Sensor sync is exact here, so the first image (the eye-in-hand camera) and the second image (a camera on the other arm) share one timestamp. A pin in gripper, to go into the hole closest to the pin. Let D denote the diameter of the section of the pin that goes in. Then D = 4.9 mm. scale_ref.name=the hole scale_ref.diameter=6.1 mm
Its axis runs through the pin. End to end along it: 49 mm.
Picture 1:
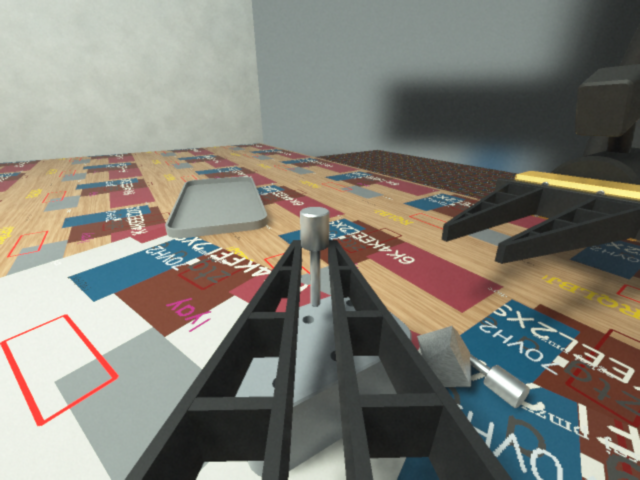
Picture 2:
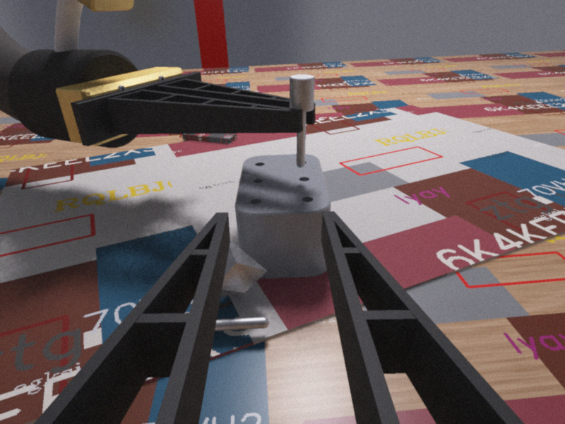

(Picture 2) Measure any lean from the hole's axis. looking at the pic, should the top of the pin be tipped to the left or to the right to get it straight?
left
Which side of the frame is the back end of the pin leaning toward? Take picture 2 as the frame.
Right
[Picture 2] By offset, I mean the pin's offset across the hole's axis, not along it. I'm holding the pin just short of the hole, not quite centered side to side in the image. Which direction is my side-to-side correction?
Rightward.
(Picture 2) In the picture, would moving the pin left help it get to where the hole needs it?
No
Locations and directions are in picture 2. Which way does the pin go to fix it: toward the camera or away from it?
Away from the camera, 3.3 mm.
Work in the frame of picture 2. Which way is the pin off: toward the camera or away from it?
Toward the camera, 3.3 mm.
